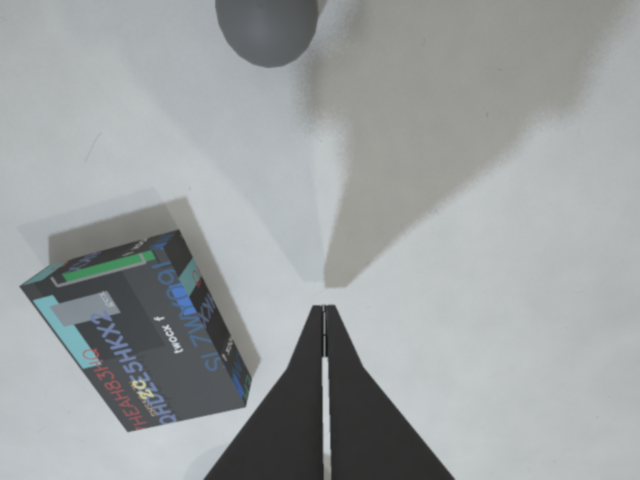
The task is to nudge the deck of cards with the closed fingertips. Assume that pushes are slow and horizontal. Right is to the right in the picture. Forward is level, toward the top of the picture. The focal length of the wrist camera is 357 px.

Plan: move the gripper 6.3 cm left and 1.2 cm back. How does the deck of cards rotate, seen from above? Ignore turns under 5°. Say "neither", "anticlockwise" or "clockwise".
neither
